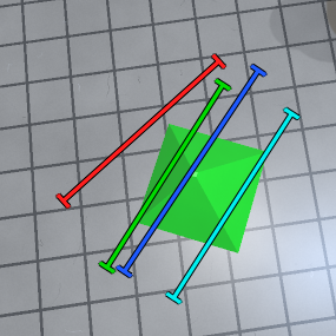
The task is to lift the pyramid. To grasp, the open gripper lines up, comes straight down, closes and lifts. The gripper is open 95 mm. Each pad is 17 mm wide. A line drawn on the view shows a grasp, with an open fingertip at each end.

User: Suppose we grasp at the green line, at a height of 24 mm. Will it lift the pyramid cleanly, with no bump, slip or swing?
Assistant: No
